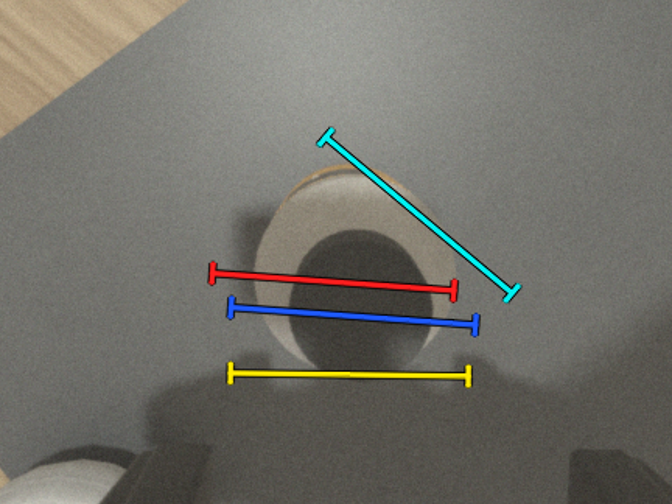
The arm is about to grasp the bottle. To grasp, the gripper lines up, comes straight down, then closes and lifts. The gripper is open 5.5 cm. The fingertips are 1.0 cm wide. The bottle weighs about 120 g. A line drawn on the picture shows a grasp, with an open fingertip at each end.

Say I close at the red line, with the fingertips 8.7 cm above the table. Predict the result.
It's held firmly, and lifts cleanly.
